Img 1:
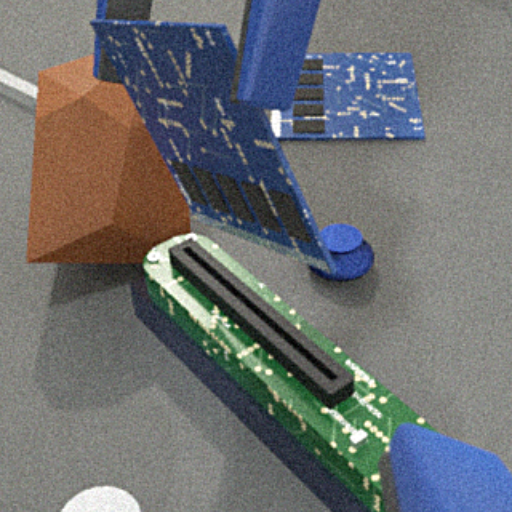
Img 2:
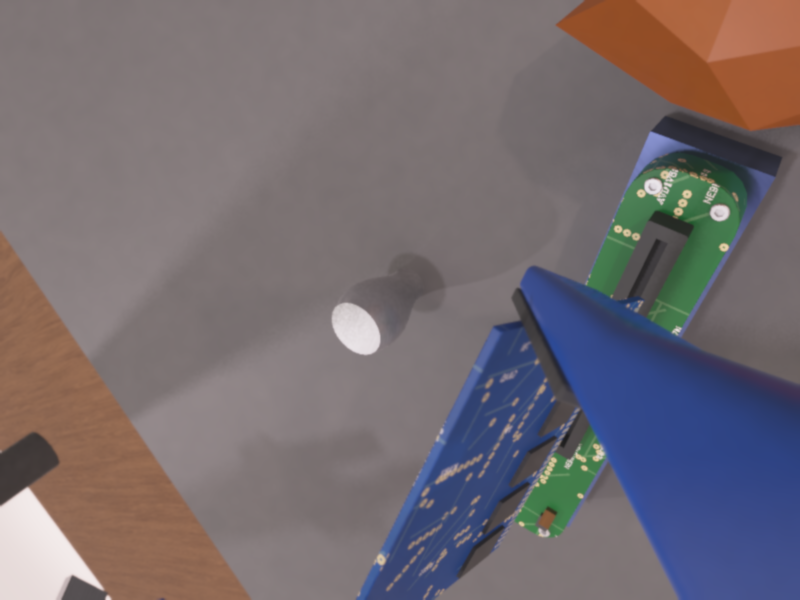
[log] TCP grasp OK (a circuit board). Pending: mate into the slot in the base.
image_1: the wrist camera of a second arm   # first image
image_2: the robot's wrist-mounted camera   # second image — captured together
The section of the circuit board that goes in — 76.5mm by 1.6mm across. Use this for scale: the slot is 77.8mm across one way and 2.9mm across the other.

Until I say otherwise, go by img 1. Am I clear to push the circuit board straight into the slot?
No. Swing the circuit board's rear end 21° right and 11° towards the camera, pivoting on its leading end. Move the circuit board 2.5 mm left and 2.9 mm away from the camera. Then guide it straight in.
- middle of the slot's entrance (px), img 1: (254, 308)
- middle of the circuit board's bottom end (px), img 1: (259, 243)
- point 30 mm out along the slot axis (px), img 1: (250, 234)
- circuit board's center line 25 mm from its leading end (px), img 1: (223, 171)
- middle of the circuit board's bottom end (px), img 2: (563, 431)
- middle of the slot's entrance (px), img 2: (603, 357)
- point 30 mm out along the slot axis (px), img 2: (565, 423)
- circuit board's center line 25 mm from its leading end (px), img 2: (518, 458)
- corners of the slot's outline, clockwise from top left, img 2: (655, 240), (667, 245), (564, 447), (555, 442)
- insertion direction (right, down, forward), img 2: [0.53, -0.46, 0.71]
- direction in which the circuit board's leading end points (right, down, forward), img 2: [0.59, -0.06, 0.80]
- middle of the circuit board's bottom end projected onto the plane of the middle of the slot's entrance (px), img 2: (599, 367)
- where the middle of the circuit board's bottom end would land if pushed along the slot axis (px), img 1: (262, 314)
